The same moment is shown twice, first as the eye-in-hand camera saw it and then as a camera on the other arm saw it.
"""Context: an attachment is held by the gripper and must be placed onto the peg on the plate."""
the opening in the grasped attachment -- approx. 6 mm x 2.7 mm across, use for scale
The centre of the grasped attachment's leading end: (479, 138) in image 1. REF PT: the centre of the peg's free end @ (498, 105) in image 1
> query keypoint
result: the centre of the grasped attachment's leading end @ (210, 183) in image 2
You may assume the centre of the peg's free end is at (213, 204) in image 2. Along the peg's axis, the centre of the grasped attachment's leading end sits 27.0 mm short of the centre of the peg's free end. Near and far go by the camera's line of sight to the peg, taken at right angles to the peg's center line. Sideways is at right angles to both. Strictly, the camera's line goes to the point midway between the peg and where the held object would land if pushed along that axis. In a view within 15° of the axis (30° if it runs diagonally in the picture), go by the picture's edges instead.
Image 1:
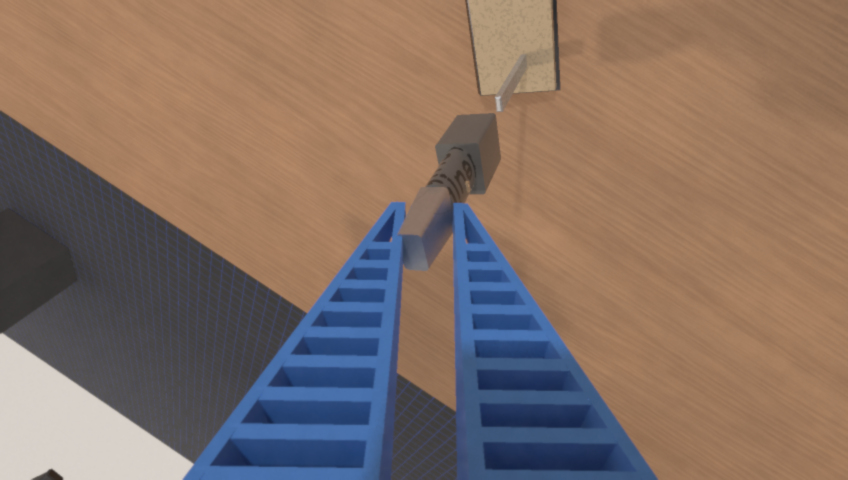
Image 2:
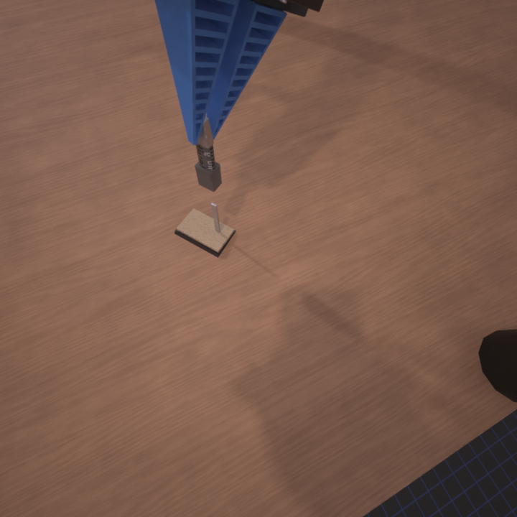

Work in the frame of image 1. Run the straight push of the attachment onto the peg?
Yes. It's lined up and straight, so push it straight on.
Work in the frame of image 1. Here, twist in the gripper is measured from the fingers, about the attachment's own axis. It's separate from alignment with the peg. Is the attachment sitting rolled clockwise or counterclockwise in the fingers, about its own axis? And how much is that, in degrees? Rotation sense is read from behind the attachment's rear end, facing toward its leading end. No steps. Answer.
13° counterclockwise
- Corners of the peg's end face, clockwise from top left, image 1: (496, 99), (499, 98), (500, 110), (497, 111)
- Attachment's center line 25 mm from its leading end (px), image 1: (456, 177)
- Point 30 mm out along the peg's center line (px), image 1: (476, 142)
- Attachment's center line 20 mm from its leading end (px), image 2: (207, 165)
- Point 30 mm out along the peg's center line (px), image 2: (210, 181)
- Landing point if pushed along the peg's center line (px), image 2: (213, 203)
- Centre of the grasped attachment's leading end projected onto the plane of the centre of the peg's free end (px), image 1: (498, 104)
